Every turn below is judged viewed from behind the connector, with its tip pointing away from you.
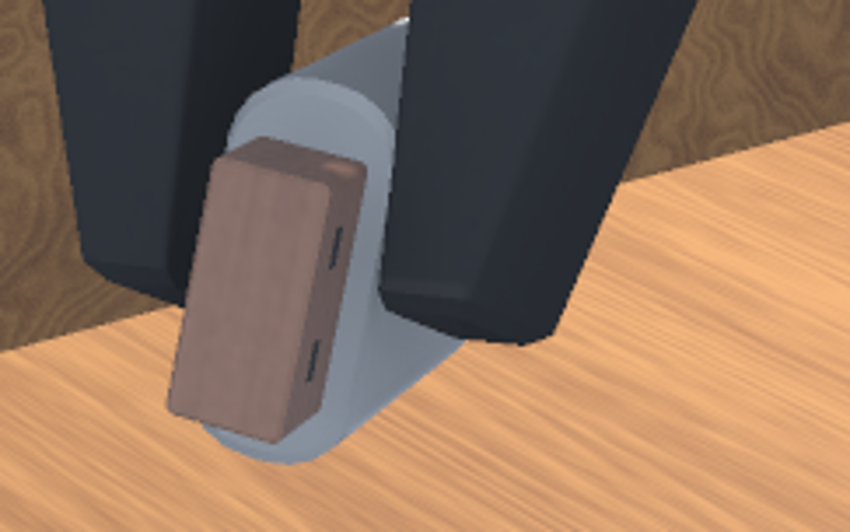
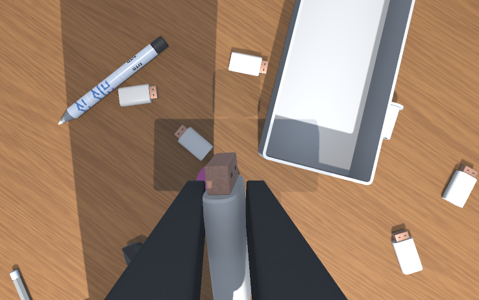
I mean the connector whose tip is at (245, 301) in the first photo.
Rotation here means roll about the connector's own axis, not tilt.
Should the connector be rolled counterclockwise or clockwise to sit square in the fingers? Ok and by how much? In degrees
clockwise, 11 degrees

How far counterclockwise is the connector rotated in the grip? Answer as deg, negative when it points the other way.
11
